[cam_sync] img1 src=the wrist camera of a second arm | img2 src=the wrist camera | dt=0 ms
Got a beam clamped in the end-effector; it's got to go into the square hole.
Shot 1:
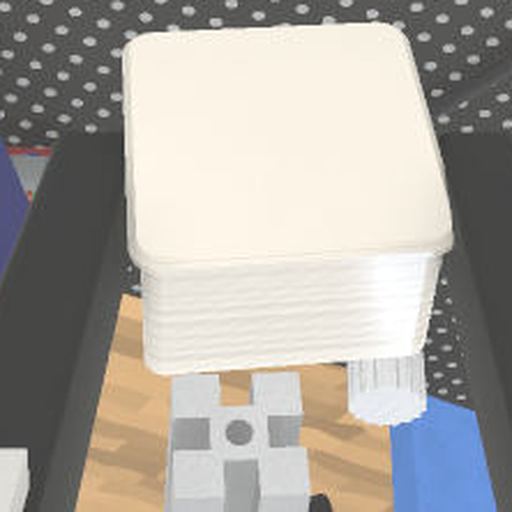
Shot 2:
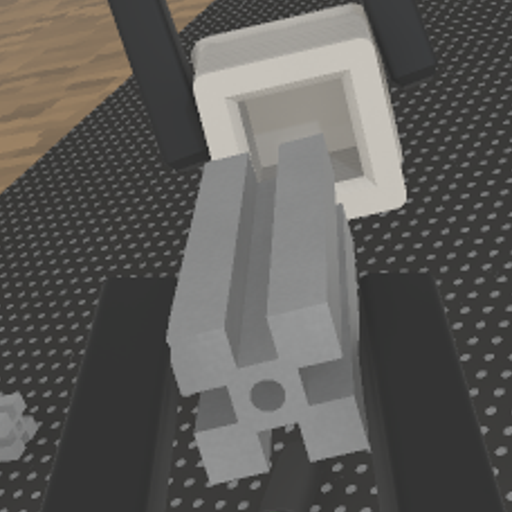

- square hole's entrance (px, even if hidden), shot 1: [272, 248]
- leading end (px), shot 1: [239, 432]
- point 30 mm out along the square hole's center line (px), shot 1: [264, 374]
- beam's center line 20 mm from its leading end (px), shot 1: [231, 501]
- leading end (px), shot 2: [280, 203]
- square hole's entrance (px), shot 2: [301, 142]
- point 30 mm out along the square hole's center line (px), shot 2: [306, 200]
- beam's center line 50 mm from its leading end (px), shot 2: [270, 353]
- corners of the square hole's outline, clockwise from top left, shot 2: [236, 104], [342, 80], [365, 179], [261, 203]
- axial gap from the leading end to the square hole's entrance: 39 mm
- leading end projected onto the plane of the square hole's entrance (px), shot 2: [277, 128]
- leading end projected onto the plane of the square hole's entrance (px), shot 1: [247, 275]

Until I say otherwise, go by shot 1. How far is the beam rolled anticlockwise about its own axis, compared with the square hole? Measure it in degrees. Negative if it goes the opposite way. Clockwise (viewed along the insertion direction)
2

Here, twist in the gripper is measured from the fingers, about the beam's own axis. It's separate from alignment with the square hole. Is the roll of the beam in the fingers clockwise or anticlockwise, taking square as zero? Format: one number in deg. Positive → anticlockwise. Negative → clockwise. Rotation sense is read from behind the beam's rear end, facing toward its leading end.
15

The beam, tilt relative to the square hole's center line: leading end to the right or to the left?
right

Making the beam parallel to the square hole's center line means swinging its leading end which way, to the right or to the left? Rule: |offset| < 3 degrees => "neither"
neither

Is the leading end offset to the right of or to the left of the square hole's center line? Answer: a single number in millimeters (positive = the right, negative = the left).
-3

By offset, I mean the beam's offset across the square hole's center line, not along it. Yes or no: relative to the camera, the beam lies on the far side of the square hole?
No

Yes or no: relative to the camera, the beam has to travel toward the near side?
No
